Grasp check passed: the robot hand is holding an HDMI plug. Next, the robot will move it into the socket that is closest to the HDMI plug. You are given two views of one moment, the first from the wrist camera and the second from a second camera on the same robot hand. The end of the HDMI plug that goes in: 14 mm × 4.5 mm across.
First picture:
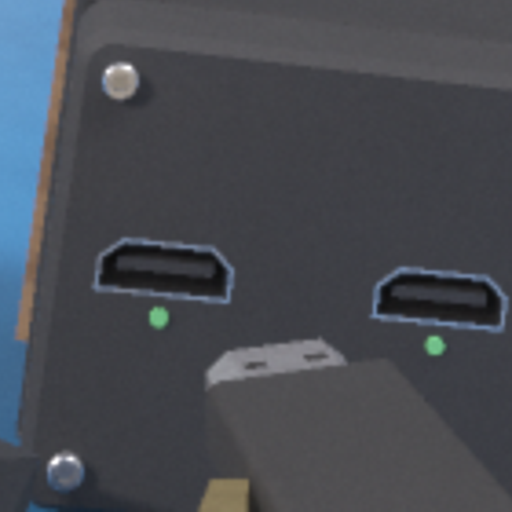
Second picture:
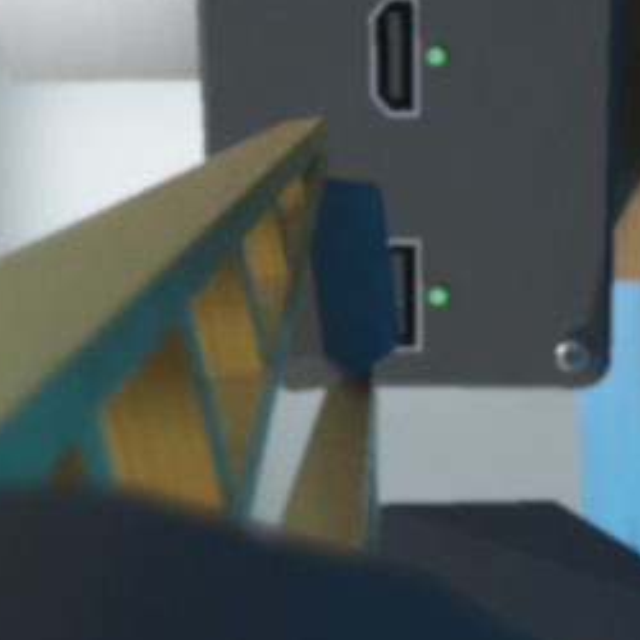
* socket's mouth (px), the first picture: (165, 269)
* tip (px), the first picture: (273, 366)
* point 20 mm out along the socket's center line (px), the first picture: (171, 345)
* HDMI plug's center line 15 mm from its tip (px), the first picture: (320, 433)
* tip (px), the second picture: (373, 264)
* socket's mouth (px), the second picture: (398, 295)
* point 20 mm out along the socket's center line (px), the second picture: (384, 336)
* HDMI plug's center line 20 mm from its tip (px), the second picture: (343, 273)
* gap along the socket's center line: 24.3 mm
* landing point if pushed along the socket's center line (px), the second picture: (391, 223)
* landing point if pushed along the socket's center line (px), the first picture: (252, 272)
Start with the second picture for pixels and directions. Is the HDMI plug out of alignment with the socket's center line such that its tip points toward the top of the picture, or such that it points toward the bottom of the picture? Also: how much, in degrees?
10.7° down
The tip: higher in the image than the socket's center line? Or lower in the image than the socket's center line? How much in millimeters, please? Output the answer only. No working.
10.0 mm higher
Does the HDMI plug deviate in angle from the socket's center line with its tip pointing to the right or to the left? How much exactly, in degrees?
3.1° right
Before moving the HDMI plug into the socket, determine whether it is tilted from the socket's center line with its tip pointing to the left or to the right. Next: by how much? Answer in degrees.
3.1° right
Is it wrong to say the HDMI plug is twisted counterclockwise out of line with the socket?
No
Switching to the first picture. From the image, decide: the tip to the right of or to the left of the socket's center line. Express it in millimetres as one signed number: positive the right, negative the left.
9.8
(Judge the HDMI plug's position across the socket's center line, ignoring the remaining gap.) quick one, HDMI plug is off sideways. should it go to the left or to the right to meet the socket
to the left
